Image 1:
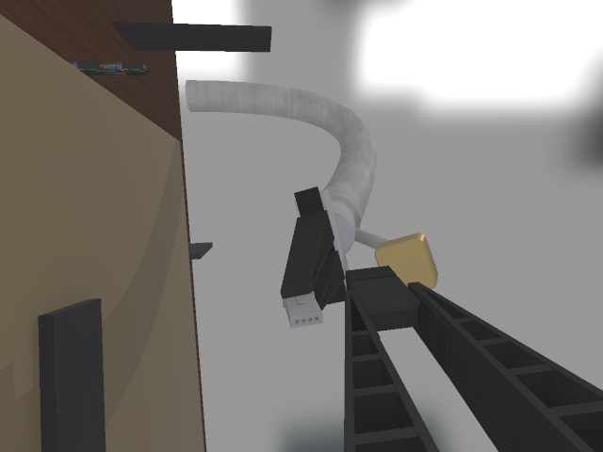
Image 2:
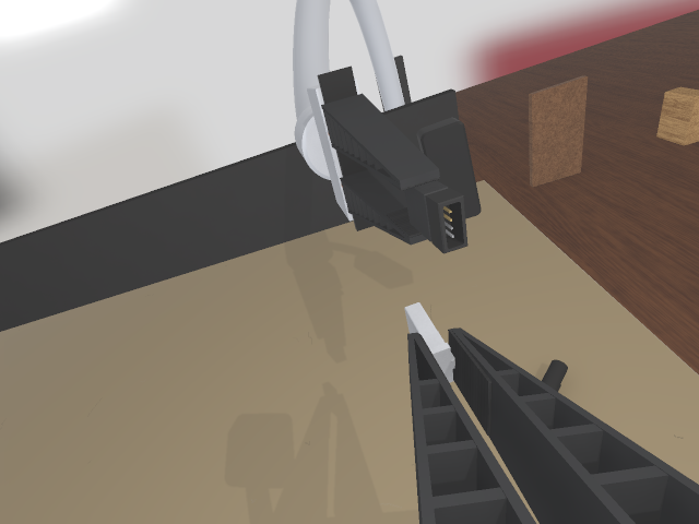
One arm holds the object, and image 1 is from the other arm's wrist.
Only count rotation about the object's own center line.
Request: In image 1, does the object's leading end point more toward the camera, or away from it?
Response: toward
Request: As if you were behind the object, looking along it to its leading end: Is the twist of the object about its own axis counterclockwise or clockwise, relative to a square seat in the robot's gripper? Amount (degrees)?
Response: counterclockwise, 10.6 degrees
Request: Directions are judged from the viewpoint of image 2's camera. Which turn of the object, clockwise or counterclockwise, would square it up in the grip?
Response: clockwise
